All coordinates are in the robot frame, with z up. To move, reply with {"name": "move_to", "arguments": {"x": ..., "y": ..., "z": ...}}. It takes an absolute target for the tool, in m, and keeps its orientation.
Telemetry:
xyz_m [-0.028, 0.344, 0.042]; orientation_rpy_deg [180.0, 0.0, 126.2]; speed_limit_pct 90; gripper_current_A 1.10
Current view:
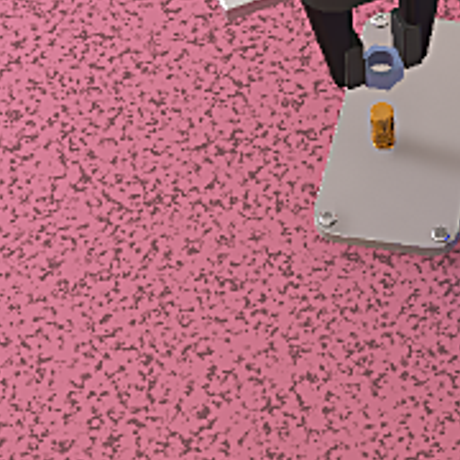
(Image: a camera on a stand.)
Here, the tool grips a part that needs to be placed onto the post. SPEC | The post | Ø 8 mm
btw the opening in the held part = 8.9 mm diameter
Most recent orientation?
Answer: [180.0, 0.0, 126.2]

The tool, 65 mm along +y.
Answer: {"name": "move_to", "arguments": {"x": -0.028, "y": 0.409, "z": 0.042}}

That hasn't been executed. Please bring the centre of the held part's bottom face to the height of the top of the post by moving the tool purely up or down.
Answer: {"name": "move_to", "arguments": {"x": -0.028, "y": 0.344, "z": 0.025}}
